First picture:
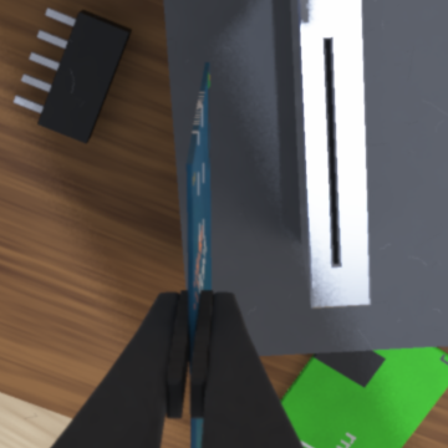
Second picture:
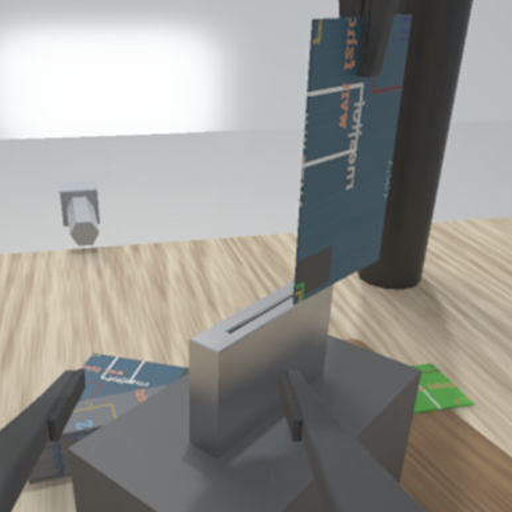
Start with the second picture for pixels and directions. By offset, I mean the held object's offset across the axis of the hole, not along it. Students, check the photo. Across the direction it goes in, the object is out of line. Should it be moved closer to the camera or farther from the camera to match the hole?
Farther

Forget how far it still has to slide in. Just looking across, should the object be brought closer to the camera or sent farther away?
farther away

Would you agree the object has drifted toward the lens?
Yes

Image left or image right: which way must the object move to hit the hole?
Image left

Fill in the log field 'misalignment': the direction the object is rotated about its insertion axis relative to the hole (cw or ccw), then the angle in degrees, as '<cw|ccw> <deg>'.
cw 3
